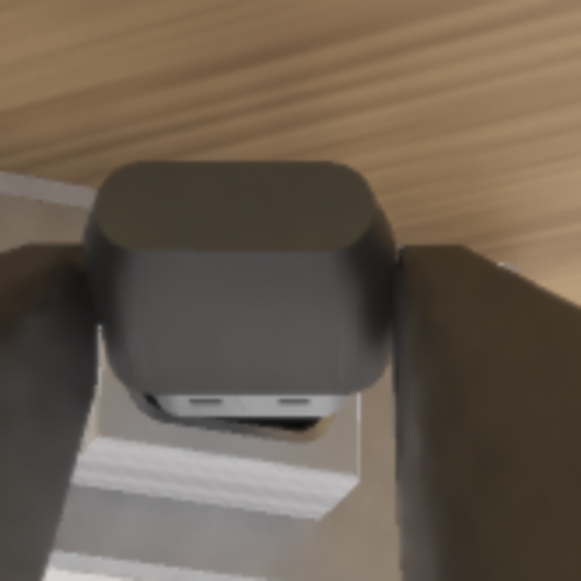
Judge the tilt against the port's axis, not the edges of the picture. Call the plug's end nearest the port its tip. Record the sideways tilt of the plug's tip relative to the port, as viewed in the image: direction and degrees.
Right, 21.0°
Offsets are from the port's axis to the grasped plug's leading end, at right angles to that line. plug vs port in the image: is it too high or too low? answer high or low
low
